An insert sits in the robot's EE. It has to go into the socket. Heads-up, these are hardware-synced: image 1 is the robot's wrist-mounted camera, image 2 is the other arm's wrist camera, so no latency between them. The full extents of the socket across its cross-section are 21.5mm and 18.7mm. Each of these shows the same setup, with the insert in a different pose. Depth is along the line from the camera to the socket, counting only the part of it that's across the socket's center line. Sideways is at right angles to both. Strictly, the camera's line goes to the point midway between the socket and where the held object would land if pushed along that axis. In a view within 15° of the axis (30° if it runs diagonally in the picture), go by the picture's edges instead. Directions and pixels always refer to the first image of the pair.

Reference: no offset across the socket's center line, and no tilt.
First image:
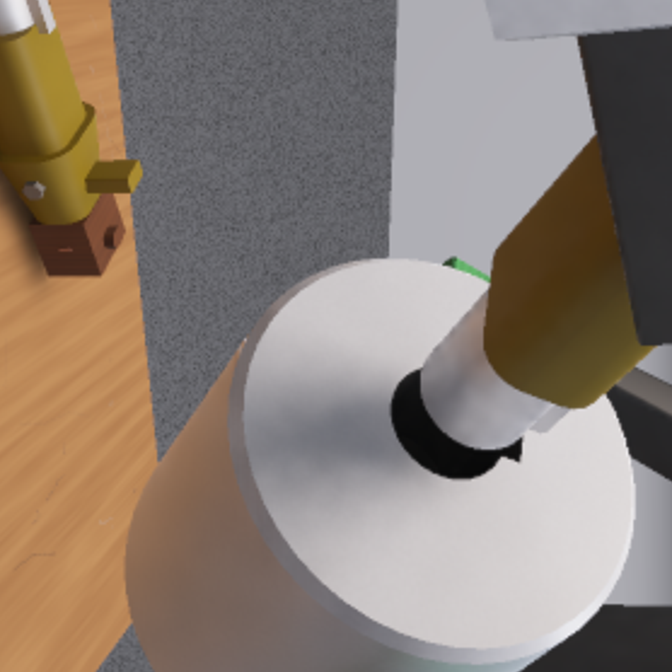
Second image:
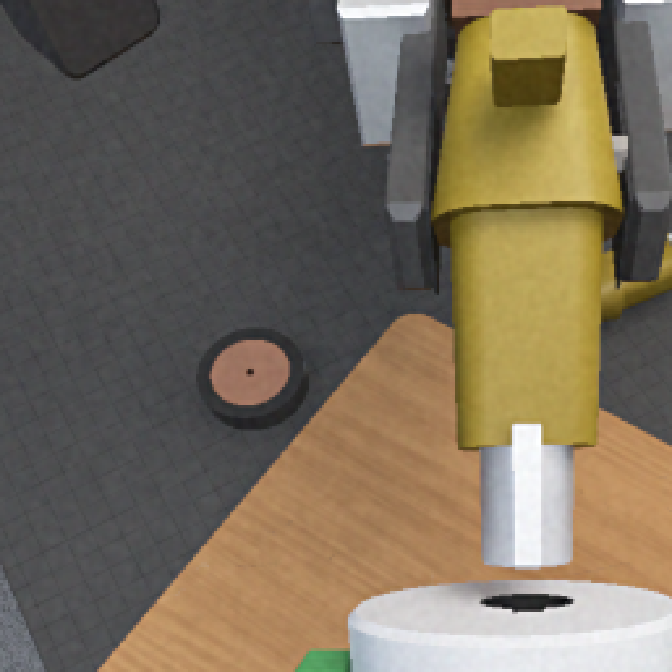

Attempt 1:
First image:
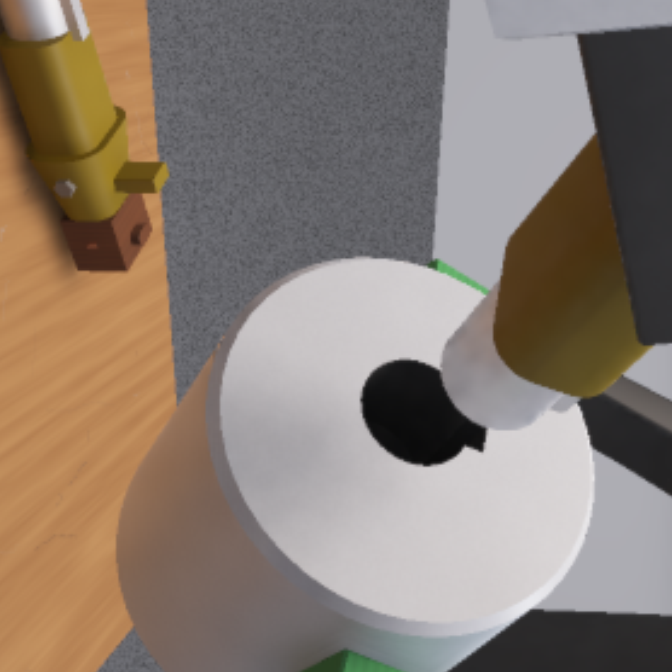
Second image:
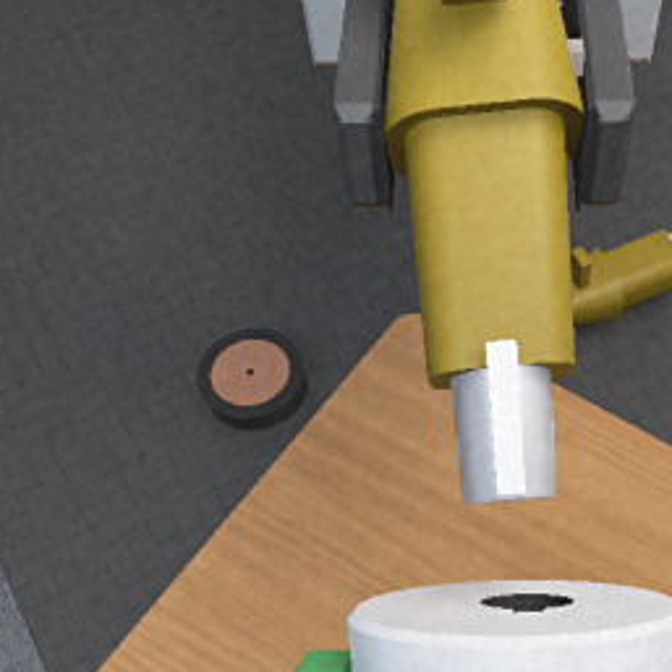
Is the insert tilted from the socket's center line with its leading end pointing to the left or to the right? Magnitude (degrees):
1° right
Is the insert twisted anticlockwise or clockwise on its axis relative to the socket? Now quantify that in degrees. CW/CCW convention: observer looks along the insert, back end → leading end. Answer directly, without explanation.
3° anticlockwise
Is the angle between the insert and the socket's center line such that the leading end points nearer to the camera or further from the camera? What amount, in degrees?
4° further
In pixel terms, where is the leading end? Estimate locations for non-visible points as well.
[494, 377]
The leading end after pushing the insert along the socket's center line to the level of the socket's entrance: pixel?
[436, 437]

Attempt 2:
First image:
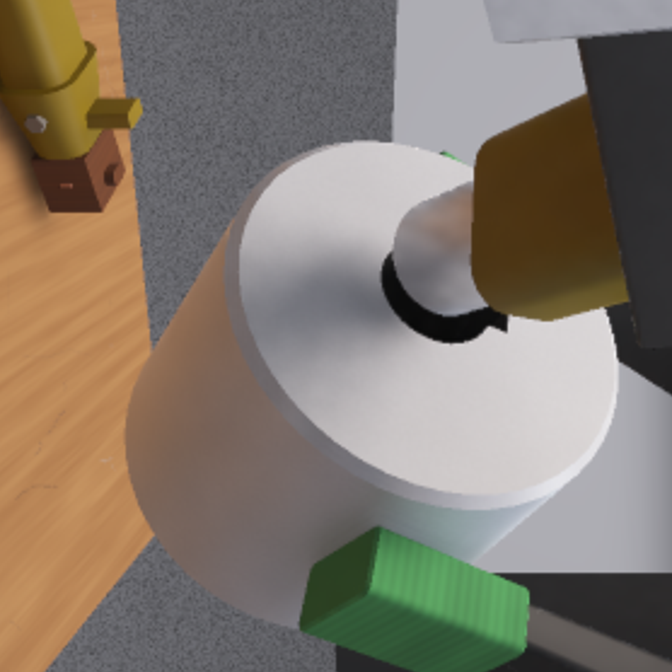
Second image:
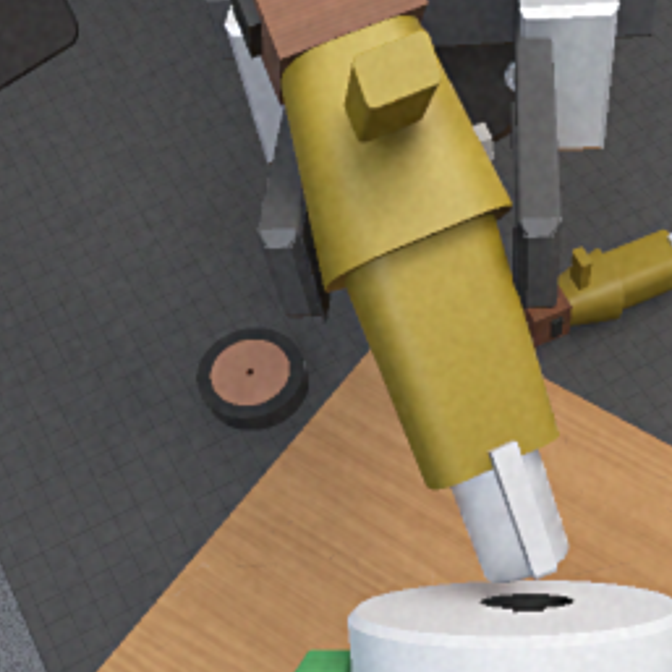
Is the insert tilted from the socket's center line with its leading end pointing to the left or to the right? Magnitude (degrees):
17° left
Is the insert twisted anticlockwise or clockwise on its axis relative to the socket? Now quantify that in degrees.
17° anticlockwise
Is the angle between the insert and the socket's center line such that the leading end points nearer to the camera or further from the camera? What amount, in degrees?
14° further
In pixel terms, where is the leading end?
[442, 257]
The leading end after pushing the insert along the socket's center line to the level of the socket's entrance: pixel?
[421, 283]

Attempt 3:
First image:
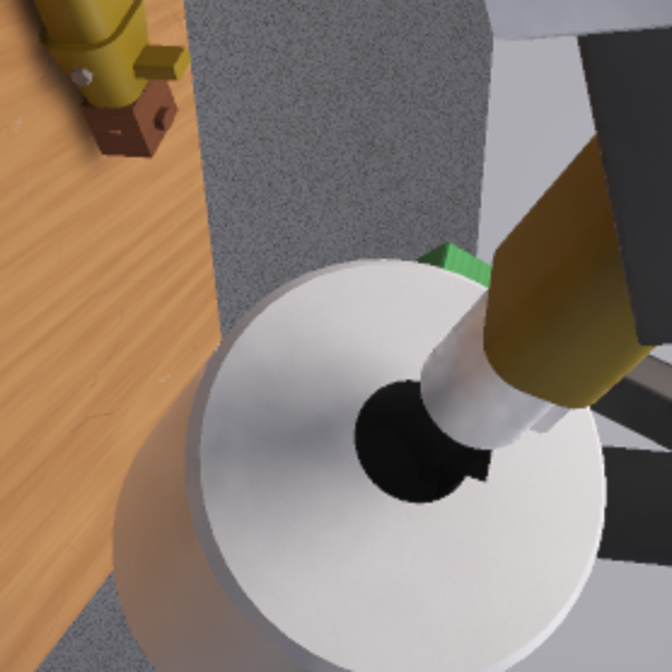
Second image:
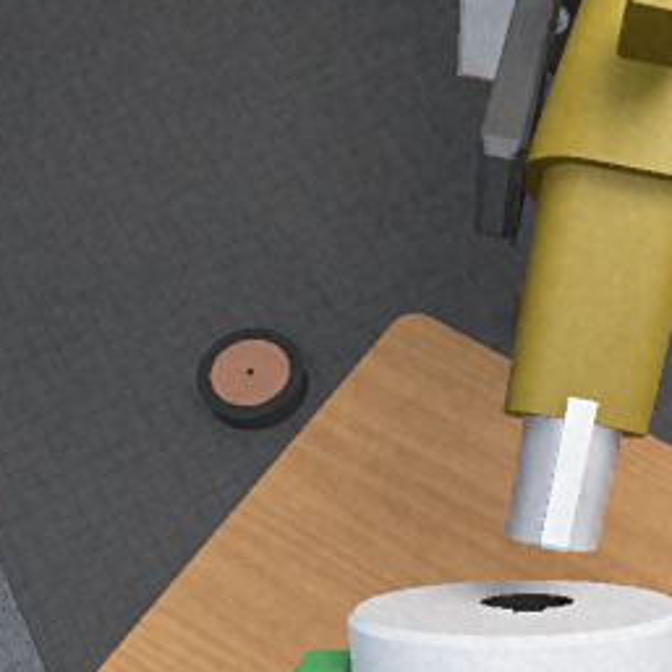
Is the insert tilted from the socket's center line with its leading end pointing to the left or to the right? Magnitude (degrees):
2° left
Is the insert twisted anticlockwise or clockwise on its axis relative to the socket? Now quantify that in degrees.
0°
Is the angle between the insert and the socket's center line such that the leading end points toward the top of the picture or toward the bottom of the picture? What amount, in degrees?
11° down
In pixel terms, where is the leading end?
[474, 396]
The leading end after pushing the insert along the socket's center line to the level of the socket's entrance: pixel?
[441, 420]
